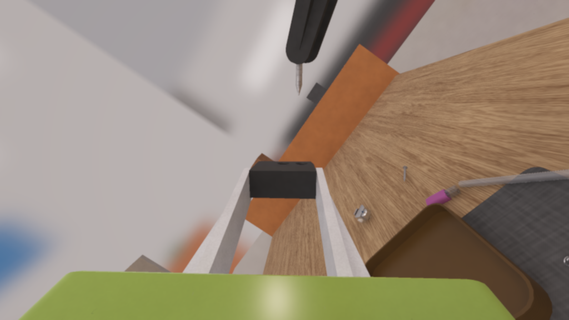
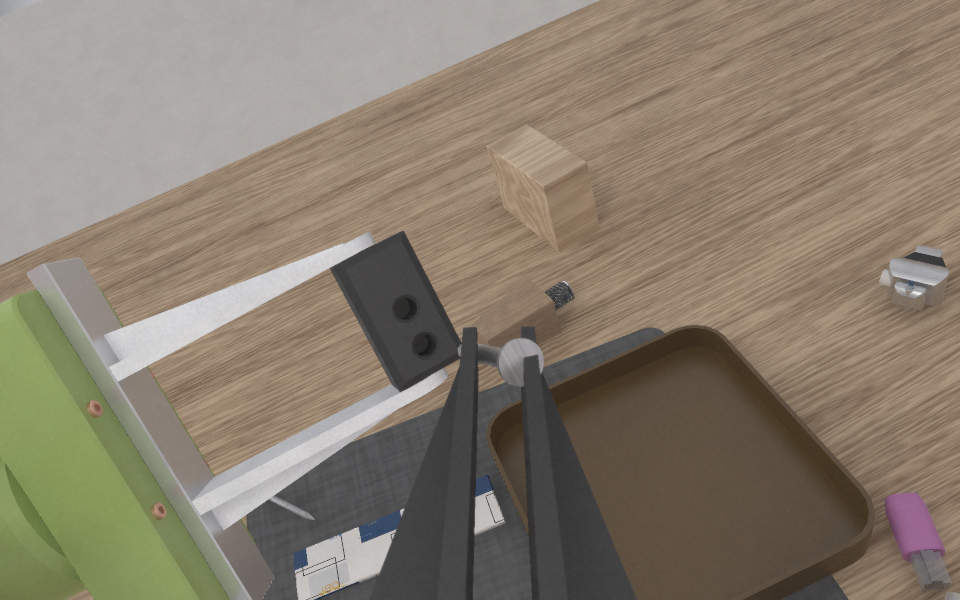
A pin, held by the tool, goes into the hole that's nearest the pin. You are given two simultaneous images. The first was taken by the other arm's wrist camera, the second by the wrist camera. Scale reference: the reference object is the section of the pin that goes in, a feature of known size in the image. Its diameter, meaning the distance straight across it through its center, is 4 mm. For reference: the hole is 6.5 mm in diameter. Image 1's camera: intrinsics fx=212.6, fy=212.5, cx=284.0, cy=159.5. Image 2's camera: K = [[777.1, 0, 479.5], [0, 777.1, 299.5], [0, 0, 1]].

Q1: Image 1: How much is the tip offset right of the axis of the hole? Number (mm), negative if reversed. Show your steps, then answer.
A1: Tip at x=298, y=95, hole at x=301, y=163
Gap along the axis ≈ 43.0 mm
Pushed straight in, it lands at x=298, y=163
Its miss has a component of 3.4 px left
Scale that way ≈ 1.53 px/mm
Offset = 3.4 / 1.53 = 2.2 mm
Answer: -2.2

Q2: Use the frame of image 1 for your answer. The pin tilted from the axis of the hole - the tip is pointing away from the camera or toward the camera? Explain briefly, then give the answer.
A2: If it were straight, the pin would be seen about 97° from end-on
It's seen about 101° from end-on
Its rear end leans 101 - 97 = 4° away from the camera, so its tip points toward the camera
Answer: toward

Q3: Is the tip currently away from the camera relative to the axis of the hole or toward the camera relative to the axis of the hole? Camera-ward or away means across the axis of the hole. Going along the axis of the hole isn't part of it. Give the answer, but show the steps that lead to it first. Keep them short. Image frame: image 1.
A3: Tip at x=298, y=95, hole at x=301, y=163
Gap along the axis ≈ 43.0 mm
Pushed straight in, it lands at x=298, y=163
Its miss has a component of 0.3 px away from the camera
Scale that way ≈ 0.28 px/mm
Offset = 0.3 / 0.28 = 1.1 mm
Answer: away
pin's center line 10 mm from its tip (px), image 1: x=299, y=78
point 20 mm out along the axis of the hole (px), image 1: x=301, y=132
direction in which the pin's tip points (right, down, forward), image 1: [-0.02, 0.99, 0.10]
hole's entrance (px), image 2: x=425, y=345
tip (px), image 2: x=458, y=349
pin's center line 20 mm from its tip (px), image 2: x=486, y=354
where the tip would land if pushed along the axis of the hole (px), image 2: x=425, y=337
